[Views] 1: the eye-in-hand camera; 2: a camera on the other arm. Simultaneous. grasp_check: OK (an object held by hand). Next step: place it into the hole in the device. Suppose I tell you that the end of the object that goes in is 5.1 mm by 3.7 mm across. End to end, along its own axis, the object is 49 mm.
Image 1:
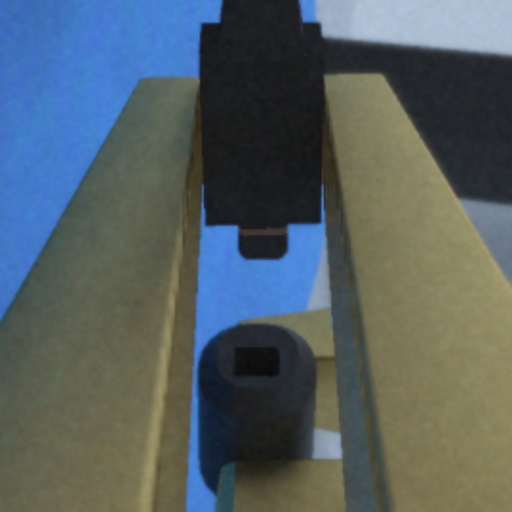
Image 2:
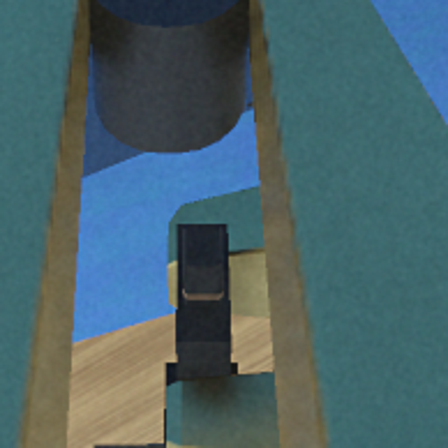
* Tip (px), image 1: [263, 248]
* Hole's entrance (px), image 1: [255, 361]
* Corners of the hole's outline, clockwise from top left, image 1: [232, 346], [279, 346], [279, 376], [231, 376]
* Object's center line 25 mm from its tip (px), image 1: [261, 43]
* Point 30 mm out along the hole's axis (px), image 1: [259, 143]
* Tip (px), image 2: [203, 244]
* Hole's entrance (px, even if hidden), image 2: [179, 100]
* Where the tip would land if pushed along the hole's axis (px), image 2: [204, 106]
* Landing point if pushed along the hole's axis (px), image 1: [260, 377]

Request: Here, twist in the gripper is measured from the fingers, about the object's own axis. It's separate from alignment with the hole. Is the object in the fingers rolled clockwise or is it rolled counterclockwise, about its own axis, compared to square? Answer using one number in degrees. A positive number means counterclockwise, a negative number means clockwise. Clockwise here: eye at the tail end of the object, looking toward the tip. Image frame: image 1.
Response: 0

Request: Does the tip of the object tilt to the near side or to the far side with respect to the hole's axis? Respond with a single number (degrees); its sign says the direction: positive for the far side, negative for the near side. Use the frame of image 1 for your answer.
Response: 0

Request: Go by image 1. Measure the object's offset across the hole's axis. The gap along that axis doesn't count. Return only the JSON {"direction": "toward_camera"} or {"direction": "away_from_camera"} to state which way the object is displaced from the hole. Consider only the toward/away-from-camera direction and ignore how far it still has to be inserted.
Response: {"direction": "toward_camera"}

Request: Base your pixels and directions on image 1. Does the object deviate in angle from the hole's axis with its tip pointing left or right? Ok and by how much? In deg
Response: Right, 1°
